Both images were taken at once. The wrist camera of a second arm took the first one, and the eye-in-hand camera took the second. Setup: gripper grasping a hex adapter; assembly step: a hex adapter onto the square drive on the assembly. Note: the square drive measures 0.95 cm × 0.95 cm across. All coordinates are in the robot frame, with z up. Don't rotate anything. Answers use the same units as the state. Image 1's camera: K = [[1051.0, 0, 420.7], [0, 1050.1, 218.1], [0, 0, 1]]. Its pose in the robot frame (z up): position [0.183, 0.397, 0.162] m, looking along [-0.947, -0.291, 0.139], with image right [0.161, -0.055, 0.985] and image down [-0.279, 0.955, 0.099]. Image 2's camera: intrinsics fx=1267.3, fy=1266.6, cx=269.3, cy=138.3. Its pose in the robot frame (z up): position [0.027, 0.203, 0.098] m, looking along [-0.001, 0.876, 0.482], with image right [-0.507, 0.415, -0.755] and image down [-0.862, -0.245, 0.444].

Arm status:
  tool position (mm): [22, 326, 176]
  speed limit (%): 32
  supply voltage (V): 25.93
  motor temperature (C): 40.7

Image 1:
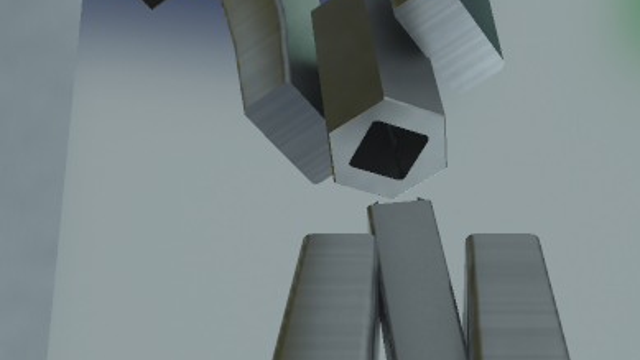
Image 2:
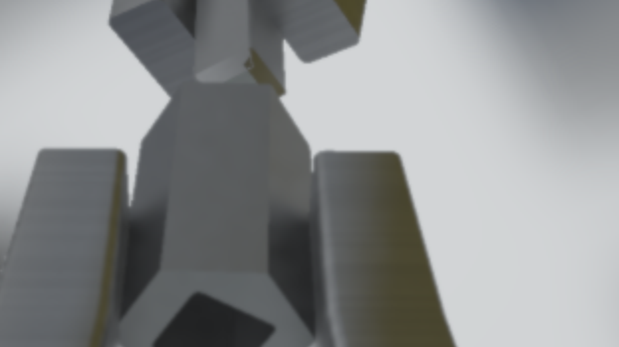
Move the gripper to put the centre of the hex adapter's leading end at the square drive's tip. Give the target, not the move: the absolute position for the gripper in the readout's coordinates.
[27, 338, 178]
